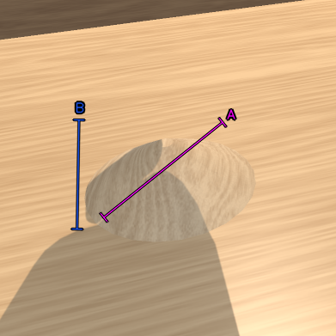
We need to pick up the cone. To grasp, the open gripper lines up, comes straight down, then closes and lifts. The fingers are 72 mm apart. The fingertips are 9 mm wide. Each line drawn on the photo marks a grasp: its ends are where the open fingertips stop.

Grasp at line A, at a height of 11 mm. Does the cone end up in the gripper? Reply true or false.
false
